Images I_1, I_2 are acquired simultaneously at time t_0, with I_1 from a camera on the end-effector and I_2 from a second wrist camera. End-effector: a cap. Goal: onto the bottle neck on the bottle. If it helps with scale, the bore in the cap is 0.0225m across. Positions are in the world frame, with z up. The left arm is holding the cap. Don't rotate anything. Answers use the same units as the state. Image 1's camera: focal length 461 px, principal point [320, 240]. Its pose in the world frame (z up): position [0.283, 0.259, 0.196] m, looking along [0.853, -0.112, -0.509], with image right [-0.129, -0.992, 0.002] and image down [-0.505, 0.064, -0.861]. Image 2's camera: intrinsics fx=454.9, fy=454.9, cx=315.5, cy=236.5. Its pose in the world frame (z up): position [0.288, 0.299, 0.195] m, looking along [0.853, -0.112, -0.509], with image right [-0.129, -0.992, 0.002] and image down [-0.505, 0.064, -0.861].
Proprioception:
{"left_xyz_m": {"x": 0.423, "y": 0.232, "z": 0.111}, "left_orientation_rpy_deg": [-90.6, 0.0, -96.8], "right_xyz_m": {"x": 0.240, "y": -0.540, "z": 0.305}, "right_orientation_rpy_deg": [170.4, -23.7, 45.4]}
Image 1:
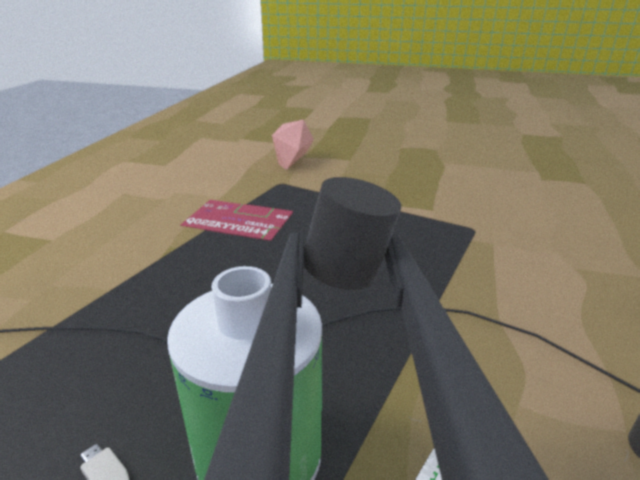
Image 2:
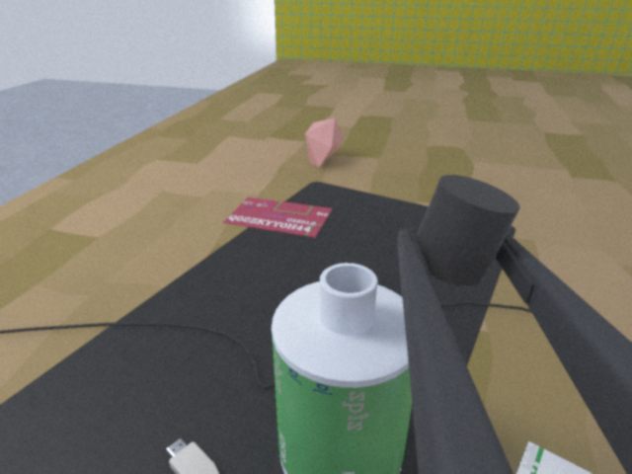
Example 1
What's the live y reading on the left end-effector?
0.232 m
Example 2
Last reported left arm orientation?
[-90.6, 0.0, -96.8]
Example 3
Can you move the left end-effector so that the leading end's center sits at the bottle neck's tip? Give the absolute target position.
{"x": 0.426, "y": 0.267, "z": 0.105}
